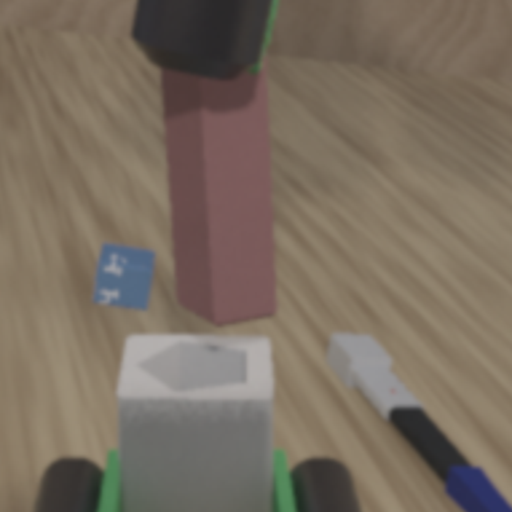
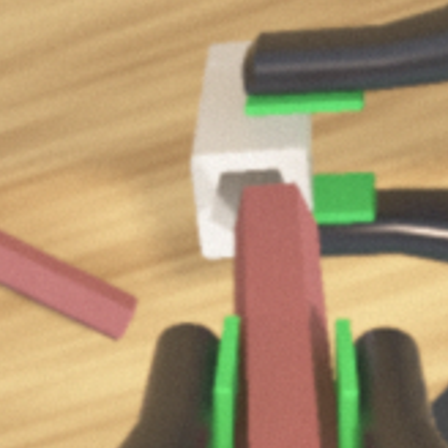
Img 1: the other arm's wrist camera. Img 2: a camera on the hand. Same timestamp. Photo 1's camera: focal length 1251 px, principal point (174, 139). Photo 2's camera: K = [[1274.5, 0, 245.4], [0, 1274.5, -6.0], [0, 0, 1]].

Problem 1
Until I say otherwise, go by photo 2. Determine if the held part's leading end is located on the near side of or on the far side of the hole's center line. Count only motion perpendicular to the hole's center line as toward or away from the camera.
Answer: Near side

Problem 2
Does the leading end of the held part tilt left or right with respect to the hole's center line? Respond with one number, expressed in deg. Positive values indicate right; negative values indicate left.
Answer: -3

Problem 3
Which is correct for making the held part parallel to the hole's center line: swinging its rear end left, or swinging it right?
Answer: Left

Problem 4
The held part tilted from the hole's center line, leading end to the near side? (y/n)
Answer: Yes

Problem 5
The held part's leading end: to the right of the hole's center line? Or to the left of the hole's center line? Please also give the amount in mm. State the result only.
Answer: Right, 2 mm

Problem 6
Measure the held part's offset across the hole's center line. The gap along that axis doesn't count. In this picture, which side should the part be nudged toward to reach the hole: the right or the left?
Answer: It should be nudged toward the left.
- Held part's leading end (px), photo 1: (231, 306)
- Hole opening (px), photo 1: (196, 365)
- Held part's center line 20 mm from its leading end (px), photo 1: (220, 104)
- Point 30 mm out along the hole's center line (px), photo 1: (195, 67)
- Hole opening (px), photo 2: (253, 204)
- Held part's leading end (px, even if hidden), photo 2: (273, 211)
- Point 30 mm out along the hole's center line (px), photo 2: (243, 358)
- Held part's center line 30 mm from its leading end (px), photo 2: (283, 389)
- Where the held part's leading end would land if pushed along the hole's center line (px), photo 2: (274, 178)
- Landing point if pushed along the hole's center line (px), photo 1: (231, 379)

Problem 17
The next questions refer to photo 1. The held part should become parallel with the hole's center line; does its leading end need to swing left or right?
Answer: Left

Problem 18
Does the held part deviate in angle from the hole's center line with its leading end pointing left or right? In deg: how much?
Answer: Right, 3°
